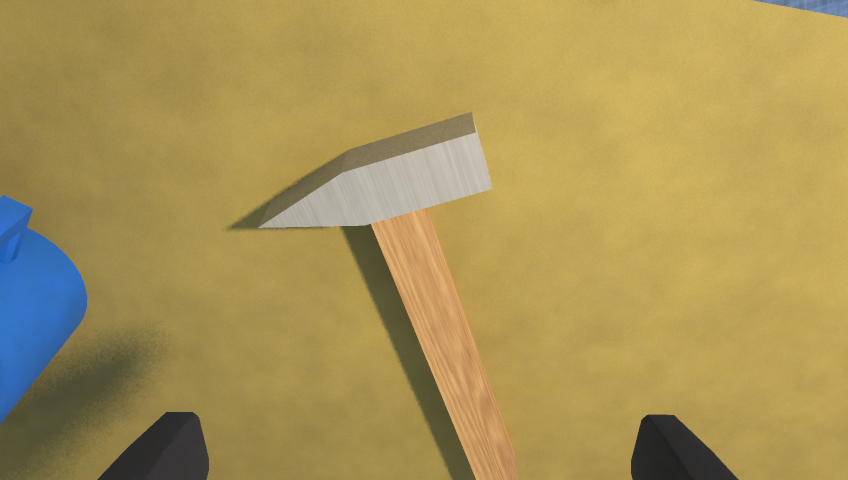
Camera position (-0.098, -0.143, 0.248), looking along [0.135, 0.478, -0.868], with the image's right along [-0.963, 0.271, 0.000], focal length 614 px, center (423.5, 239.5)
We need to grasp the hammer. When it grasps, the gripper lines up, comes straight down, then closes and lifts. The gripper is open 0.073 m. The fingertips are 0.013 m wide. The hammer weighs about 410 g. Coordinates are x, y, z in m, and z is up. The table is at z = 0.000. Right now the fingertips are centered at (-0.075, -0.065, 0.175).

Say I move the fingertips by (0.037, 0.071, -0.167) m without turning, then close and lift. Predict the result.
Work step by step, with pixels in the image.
Open fingertips: (309, 279) and (465, 280)
Their height above the table: 0.008 m
Way in: clear.
The fingers overlap it by 0.010 m from their tips.
Width at the pads: 0.023 m
Once gripped, the pads press on it head-on.
Weight: about 410 g
Center of mass: (399, 200), 0.044 m horizontally from the middle of where it's gripped
The pads can hold that.
Answer: It's held firmly, and lifts cleanly.

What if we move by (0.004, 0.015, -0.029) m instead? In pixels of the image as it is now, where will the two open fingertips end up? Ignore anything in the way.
(260, 387) and (588, 388)

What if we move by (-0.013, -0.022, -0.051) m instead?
(284, 179) and (615, 181)
